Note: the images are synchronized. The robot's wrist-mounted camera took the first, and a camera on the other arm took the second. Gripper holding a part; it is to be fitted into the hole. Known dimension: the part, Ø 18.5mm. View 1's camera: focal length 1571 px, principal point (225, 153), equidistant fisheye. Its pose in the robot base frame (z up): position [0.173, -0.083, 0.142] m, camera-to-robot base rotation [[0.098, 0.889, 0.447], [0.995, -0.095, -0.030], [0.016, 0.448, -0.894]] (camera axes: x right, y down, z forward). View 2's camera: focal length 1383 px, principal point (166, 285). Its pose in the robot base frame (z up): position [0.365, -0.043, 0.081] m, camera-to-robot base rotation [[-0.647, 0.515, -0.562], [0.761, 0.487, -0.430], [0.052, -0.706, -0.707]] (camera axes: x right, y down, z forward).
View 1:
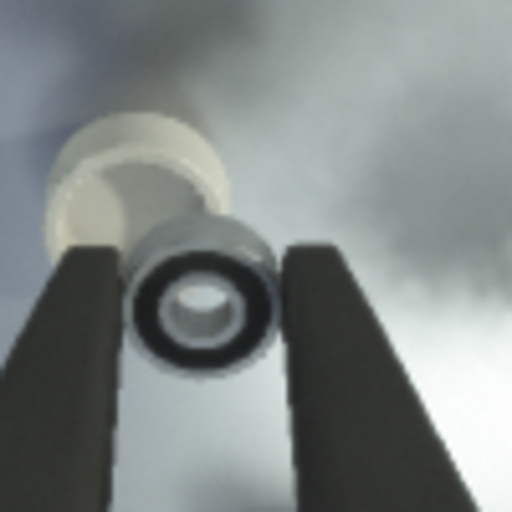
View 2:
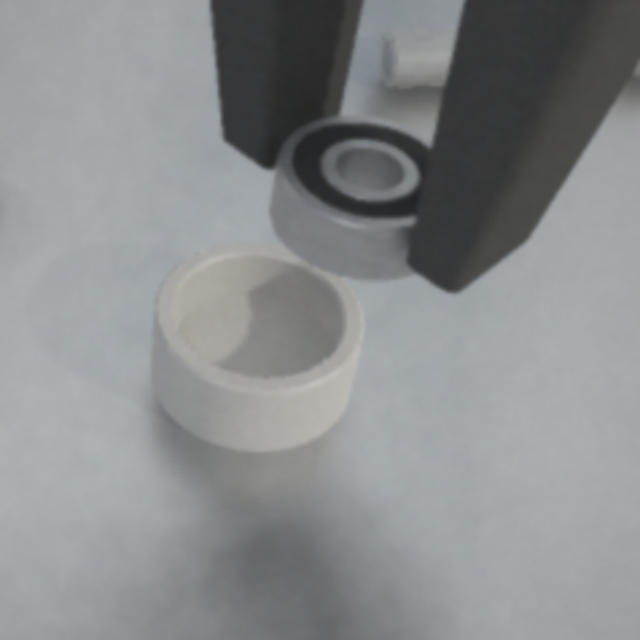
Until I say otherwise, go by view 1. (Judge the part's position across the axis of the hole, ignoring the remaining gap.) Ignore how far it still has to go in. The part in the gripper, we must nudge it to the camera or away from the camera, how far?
Away from the camera, 3.6 mm.
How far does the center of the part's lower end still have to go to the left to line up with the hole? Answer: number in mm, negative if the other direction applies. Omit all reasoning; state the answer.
8.4
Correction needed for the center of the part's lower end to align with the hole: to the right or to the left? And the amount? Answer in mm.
Left, 8.4 mm
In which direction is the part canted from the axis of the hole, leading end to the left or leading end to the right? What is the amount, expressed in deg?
Right, 1°
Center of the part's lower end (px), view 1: (202, 283)
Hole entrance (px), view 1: (135, 231)
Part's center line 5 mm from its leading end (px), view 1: (202, 304)
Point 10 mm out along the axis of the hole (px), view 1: (132, 272)
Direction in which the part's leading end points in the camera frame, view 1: [-0.01, -0.40, 0.91]
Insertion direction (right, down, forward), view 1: [-0.02, -0.45, 0.89]
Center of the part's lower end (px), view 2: (358, 220)
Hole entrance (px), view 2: (259, 311)
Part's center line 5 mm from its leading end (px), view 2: (367, 182)
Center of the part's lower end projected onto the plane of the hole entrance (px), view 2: (334, 339)
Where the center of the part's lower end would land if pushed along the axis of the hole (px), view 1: (201, 209)
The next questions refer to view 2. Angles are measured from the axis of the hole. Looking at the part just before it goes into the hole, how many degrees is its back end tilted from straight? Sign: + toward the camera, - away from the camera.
-3°
